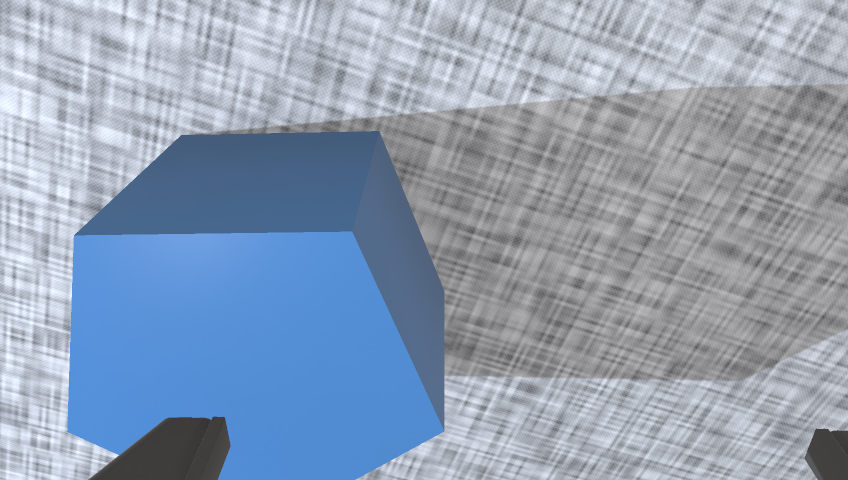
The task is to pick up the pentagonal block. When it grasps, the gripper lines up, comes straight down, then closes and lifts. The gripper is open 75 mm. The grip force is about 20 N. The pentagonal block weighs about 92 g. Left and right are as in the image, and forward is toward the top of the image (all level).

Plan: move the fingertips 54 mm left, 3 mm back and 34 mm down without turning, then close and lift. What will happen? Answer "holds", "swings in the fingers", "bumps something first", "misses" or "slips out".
bumps something first

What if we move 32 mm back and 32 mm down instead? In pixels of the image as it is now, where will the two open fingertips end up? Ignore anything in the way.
(299, 432) and (681, 440)

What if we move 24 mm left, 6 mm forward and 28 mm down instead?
(127, 275) and (583, 281)

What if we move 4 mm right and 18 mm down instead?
(285, 346) and (775, 355)
